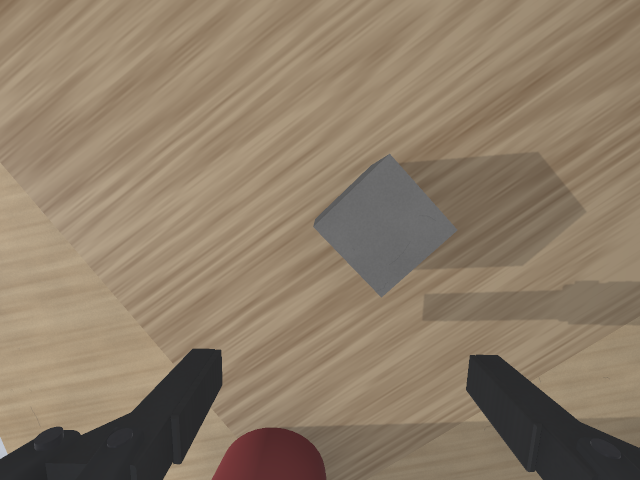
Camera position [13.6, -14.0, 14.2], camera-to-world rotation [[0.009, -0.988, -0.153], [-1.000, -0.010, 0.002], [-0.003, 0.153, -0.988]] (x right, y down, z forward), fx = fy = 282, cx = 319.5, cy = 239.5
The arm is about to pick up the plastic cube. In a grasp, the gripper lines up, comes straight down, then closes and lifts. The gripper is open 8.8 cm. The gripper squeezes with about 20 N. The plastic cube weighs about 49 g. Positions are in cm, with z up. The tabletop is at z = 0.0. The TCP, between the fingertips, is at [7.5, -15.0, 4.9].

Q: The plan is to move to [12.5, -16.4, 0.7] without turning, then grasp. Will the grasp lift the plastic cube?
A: Yes.

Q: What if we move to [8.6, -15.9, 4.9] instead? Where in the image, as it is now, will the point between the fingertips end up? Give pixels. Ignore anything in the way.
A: [373, 342]

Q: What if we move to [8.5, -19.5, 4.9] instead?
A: [473, 345]

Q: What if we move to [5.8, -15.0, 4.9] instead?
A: [343, 411]

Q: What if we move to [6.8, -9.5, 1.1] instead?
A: [228, 334]

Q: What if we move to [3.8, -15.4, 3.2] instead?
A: [349, 422]

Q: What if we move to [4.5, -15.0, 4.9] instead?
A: [343, 441]
